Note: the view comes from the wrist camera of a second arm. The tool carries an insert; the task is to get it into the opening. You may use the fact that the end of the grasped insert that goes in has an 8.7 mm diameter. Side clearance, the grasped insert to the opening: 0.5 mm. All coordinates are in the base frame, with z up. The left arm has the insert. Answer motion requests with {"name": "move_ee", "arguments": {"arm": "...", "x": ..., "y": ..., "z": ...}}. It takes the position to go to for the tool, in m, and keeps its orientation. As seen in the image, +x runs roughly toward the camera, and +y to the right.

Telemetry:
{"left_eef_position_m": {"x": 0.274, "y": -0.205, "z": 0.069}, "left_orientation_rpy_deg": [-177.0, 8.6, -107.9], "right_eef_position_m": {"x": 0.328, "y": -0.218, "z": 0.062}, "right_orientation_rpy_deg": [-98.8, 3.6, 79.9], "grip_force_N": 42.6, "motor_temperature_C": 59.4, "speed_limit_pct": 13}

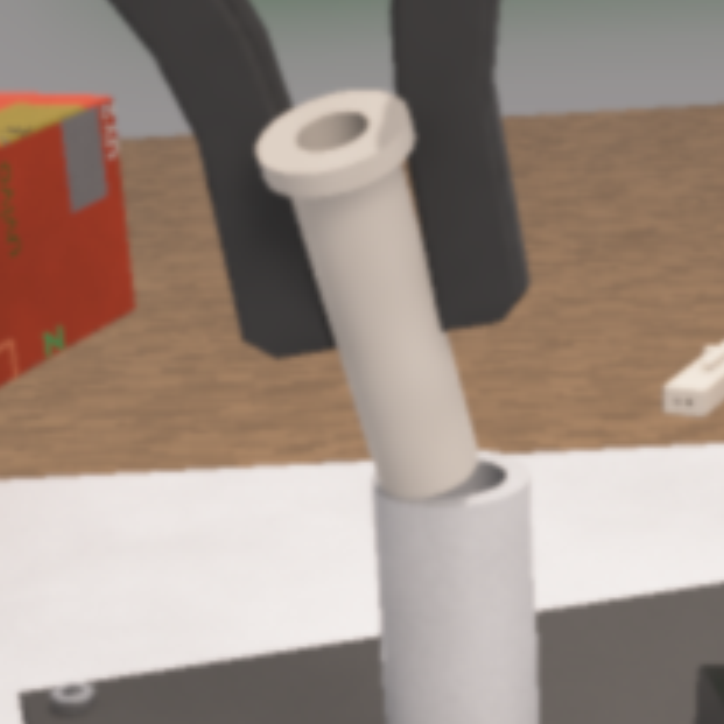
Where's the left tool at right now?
{"x": 0.274, "y": -0.205, "z": 0.069}
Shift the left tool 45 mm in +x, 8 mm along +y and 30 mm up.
{"name": "move_ee", "arguments": {"arm": "left", "x": 0.319, "y": -0.197, "z": 0.099}}
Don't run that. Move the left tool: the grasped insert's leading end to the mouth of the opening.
{"name": "move_ee", "arguments": {"arm": "left", "x": 0.273, "y": -0.203, "z": 0.067}}
